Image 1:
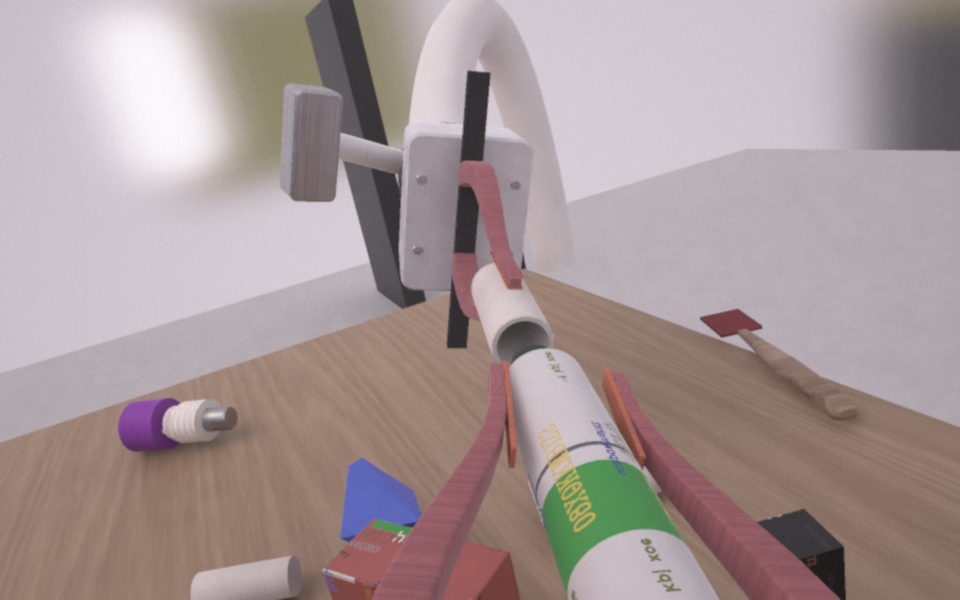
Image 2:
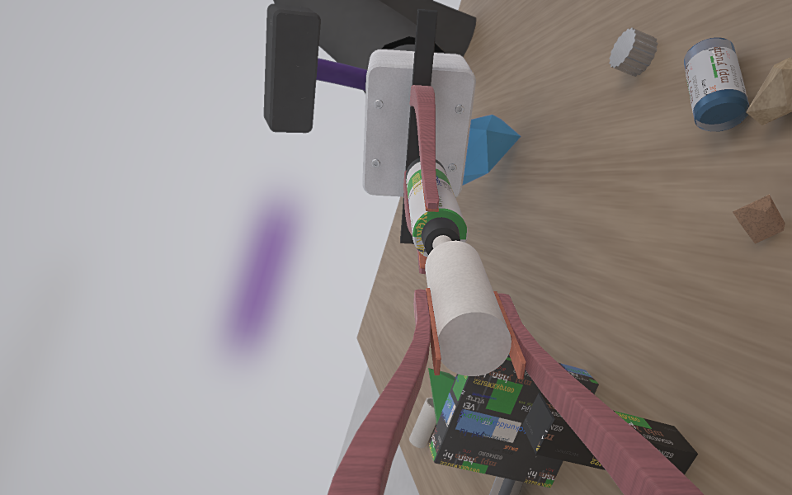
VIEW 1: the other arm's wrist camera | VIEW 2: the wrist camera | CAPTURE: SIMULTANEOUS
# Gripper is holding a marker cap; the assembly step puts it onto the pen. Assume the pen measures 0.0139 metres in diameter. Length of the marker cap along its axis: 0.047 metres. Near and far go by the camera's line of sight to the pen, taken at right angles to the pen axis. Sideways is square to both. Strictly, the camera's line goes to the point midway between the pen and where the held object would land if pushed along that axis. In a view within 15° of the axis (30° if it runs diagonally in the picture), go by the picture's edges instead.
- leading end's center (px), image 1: (523, 345)
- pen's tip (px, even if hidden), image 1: (529, 356)
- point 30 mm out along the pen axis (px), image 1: (509, 312)
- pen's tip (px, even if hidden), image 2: (444, 251)
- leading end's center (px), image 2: (453, 266)
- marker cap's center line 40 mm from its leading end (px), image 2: (470, 331)
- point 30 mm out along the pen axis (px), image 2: (454, 291)
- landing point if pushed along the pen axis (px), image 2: (449, 253)
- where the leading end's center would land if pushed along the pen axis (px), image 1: (531, 363)

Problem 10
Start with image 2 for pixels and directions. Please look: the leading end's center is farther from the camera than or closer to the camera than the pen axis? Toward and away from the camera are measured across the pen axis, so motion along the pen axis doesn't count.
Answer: farther

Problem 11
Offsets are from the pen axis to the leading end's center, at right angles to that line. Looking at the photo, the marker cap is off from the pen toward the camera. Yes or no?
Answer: No

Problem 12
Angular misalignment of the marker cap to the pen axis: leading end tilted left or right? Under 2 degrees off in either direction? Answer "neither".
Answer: neither
